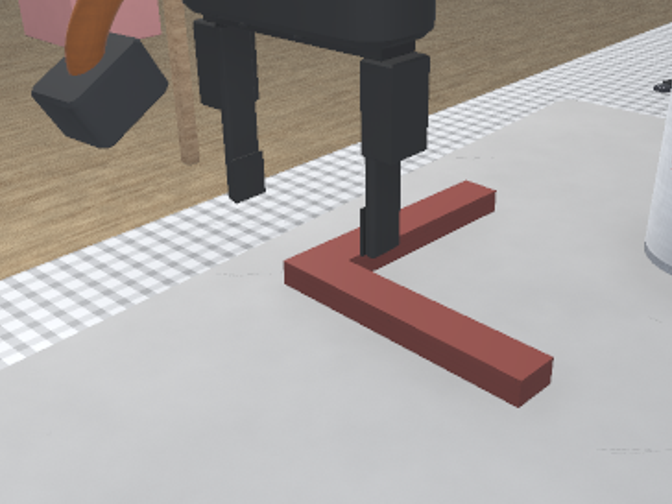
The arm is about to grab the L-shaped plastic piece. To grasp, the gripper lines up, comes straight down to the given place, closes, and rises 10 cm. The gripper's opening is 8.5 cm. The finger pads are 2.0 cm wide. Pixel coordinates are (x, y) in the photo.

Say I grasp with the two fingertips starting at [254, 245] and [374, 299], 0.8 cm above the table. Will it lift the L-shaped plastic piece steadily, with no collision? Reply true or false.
false
